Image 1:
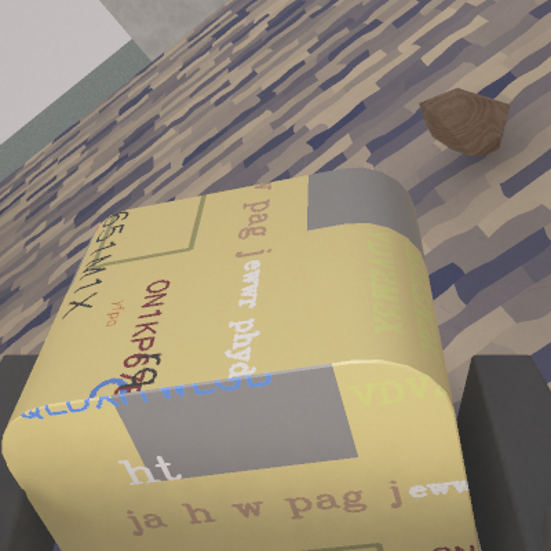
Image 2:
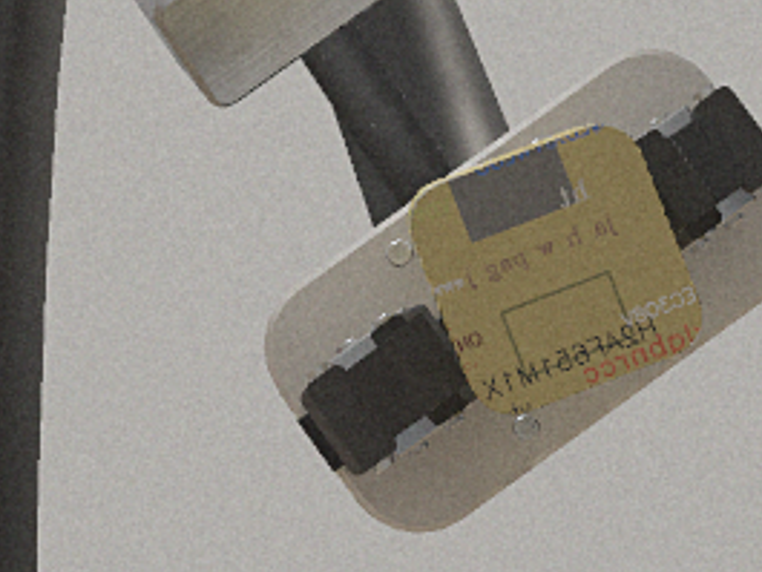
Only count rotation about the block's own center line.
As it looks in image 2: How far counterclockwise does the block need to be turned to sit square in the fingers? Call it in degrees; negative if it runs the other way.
14

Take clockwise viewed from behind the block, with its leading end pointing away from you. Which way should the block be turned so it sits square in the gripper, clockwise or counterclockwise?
Clockwise

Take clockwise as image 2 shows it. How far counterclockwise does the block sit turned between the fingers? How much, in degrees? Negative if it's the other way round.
-14

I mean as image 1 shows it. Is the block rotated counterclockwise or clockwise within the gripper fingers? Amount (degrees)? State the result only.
Counterclockwise, 14°
